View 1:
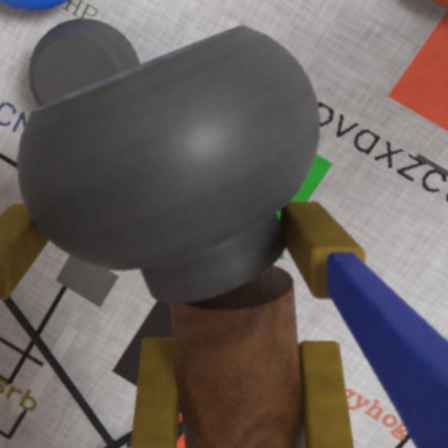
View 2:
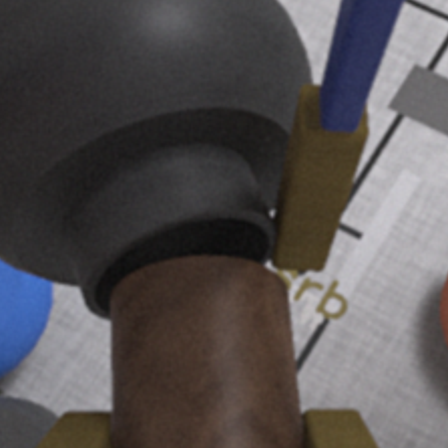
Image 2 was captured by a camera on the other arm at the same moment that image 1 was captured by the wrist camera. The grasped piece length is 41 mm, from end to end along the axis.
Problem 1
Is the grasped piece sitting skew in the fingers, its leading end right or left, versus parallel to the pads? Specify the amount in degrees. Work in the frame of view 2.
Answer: right, 21°

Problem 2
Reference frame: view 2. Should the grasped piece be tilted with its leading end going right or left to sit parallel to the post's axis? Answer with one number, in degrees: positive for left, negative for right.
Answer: 16

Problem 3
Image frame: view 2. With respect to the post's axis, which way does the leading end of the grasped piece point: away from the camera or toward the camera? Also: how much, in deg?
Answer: away, 1°

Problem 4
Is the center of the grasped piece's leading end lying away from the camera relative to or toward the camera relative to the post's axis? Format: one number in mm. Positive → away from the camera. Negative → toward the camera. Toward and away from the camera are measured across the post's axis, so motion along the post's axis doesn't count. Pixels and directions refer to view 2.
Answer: -0.6
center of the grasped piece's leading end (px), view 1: x=217, y=264
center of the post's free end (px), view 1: x=230, y=283
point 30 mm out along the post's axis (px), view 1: x=216, y=130
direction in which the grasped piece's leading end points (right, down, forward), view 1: [0.38, 0.92, 0.12]
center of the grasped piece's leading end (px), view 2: x=183, y=272
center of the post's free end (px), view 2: x=200, y=299
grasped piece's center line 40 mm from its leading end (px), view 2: x=98, y=52
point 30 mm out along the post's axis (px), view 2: x=189, y=119
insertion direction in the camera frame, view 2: [0.07, 0.89, -0.44]
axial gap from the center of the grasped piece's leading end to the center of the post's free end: 4.0 mm
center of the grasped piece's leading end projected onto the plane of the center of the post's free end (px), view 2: x=184, y=298
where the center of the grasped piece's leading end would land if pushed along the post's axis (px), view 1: x=219, y=284

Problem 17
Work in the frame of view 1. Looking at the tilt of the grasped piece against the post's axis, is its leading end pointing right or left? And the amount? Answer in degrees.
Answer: right, 16°
